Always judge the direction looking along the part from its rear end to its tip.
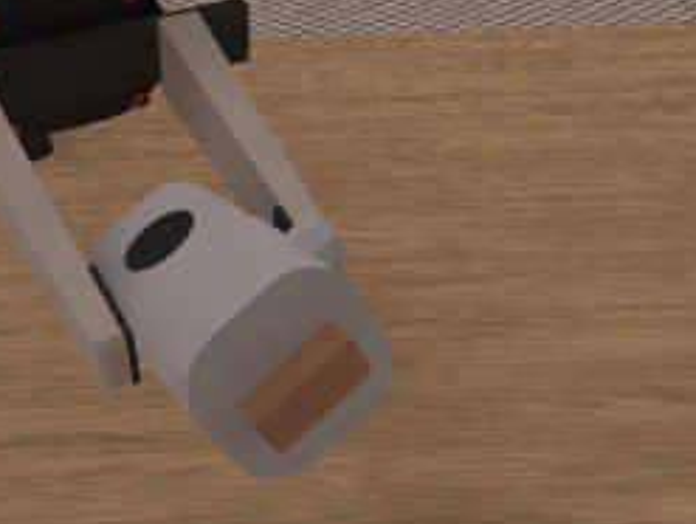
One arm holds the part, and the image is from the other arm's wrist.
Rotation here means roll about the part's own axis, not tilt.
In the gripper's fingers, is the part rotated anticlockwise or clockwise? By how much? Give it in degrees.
clockwise, 24 deg
